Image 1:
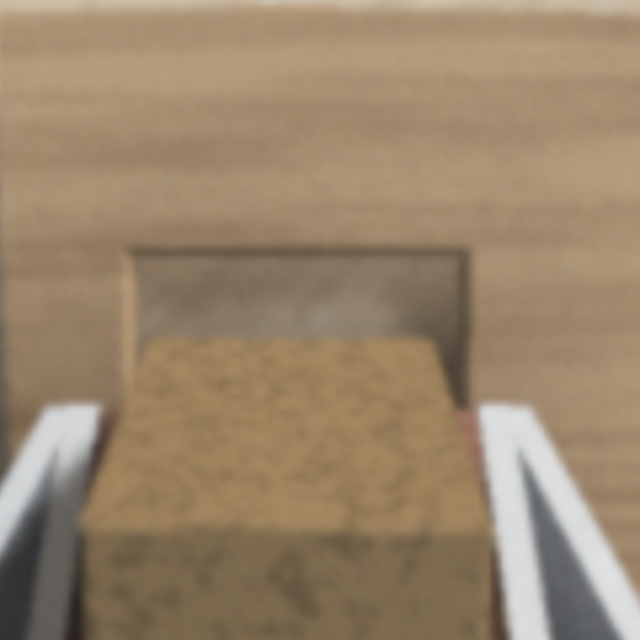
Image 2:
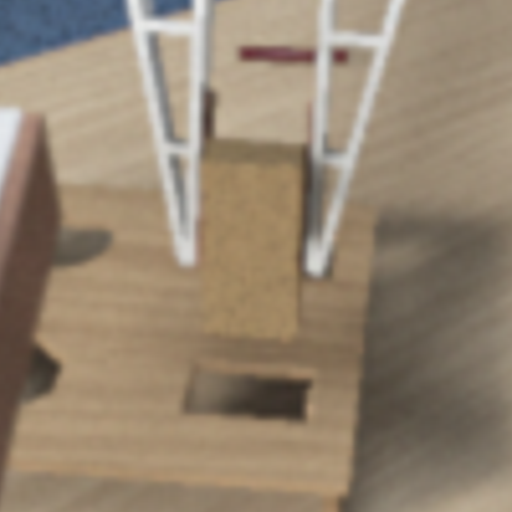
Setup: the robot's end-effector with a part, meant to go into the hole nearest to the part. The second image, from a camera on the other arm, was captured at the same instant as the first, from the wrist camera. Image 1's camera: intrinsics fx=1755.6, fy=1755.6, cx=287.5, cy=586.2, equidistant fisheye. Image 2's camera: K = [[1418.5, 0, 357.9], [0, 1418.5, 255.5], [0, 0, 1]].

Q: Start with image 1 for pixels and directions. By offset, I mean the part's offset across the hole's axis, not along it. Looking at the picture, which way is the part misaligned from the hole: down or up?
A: Up
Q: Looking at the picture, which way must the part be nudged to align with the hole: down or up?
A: Down
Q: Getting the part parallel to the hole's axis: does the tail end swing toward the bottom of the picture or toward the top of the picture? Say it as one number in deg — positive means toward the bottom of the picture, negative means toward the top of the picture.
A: 0
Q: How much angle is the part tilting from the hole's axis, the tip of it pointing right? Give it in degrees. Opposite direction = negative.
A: 0
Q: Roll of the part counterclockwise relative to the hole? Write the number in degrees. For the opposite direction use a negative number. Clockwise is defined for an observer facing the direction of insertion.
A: 0
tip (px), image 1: (290,410)
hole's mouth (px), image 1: (296,363)
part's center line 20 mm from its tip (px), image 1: (288,506)
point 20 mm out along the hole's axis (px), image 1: (297,437)
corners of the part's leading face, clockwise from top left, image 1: (149,337), (431,338), (427,483), (153,482)
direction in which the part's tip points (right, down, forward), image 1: [0.01, -0.35, 0.94]
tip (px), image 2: (252,322)
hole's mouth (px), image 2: (250,390)
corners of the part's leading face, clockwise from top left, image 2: (210,305), (300,311), (295,340), (202,333)
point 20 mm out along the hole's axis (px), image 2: (250,309)
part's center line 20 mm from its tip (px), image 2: (253,235)
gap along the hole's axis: 17.5 mm
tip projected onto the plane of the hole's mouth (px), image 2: (251,393)
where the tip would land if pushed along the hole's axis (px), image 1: (290,349)
